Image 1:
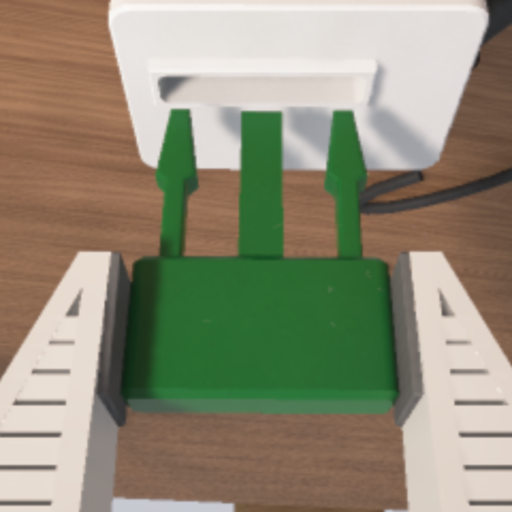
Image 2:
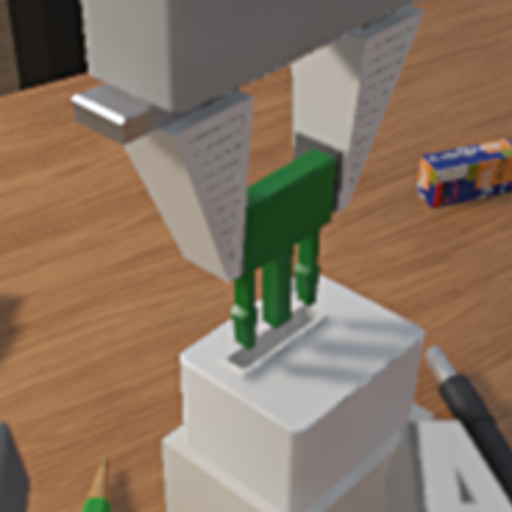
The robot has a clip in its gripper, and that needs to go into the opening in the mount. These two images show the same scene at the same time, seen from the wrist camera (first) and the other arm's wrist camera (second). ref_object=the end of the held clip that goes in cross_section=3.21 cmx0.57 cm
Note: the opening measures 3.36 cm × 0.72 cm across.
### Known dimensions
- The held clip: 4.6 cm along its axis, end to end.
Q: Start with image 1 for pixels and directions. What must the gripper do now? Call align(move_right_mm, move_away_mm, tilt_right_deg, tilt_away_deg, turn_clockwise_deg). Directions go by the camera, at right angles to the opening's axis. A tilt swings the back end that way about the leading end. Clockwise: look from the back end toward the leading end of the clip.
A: align(0.0, -0.4, 0, 0, 0)
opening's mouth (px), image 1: (262, 90)
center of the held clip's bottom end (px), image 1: (261, 119)
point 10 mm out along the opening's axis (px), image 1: (261, 141)
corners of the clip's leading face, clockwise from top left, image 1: (169, 108), (353, 109), (350, 130), (173, 129)
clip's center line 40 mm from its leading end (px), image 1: (260, 361)
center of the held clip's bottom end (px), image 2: (276, 321)
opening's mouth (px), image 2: (274, 336)
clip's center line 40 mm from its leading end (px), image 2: (279, 198)
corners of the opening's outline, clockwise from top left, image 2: (224, 358), (303, 303), (322, 314), (243, 370)
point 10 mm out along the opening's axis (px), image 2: (275, 308)
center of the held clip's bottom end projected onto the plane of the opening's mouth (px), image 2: (276, 336)
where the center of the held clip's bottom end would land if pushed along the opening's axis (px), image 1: (261, 91)
